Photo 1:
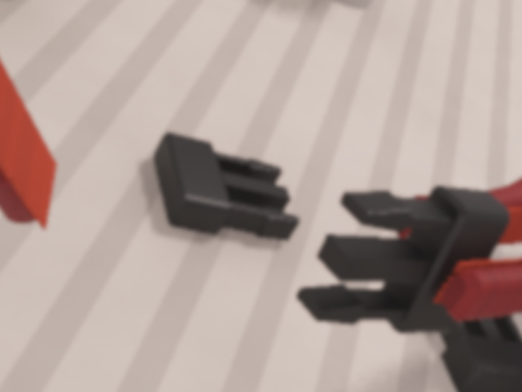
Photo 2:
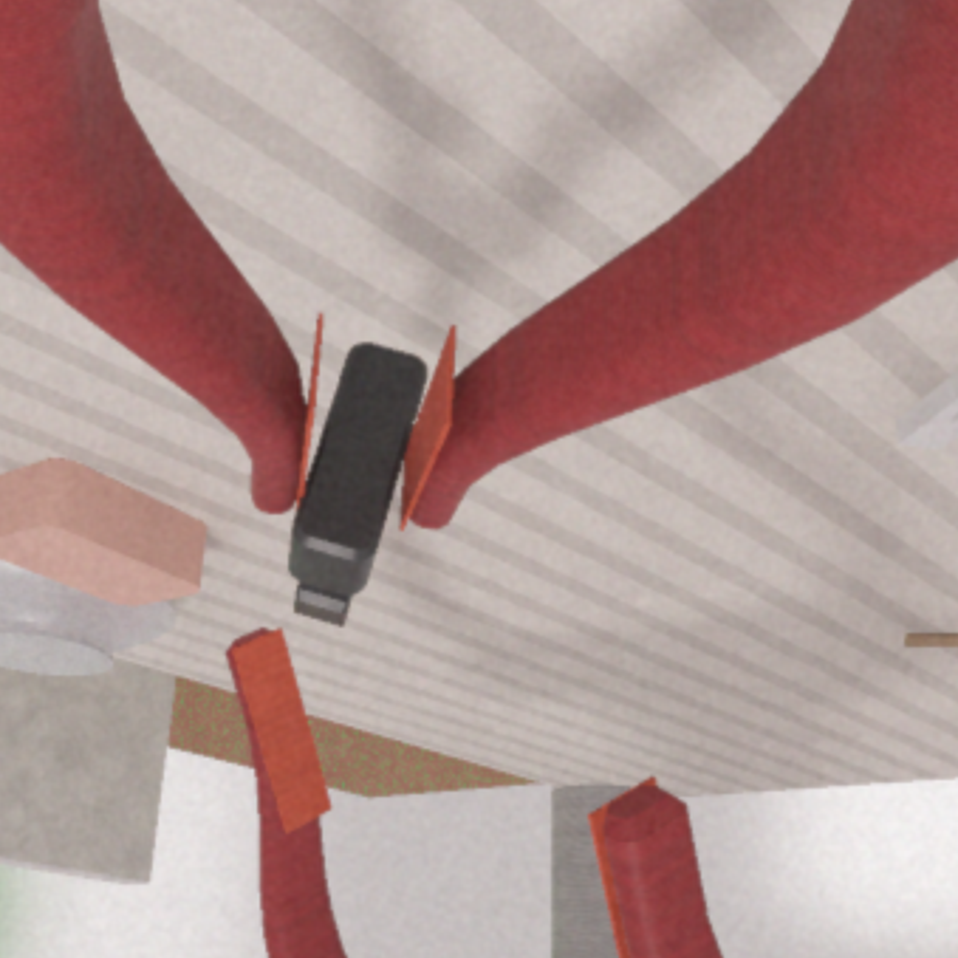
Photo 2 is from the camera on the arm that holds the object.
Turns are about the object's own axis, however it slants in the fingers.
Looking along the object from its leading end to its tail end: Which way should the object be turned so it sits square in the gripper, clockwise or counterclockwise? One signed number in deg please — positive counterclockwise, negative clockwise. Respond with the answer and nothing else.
-12
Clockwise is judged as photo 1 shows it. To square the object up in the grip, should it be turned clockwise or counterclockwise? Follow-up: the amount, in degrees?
12° clockwise
